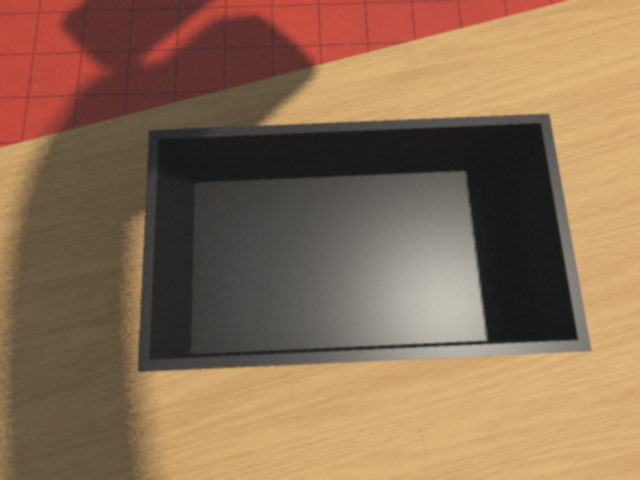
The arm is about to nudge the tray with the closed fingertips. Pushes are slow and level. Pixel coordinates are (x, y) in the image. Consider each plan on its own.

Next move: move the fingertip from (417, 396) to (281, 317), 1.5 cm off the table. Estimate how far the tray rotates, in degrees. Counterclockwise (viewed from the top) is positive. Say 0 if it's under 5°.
-15

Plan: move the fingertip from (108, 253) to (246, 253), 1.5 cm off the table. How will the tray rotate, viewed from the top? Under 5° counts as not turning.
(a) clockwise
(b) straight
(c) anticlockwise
b

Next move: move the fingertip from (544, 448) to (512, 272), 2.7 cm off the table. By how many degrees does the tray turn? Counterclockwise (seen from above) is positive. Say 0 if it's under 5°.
19

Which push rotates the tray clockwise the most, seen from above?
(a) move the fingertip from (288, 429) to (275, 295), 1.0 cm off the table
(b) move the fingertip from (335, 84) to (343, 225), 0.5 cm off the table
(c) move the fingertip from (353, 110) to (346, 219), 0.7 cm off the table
(a)

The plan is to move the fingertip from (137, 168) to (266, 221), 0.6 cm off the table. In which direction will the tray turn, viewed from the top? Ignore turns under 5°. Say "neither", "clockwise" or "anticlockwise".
neither

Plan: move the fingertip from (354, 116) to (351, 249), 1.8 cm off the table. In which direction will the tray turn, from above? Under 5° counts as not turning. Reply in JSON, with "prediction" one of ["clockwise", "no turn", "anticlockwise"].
{"prediction": "no turn"}

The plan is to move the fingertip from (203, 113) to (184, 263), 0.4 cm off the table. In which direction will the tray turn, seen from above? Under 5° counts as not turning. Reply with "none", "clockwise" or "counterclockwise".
counterclockwise

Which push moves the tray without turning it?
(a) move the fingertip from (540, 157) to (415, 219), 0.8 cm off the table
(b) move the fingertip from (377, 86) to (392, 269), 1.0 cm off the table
(a)
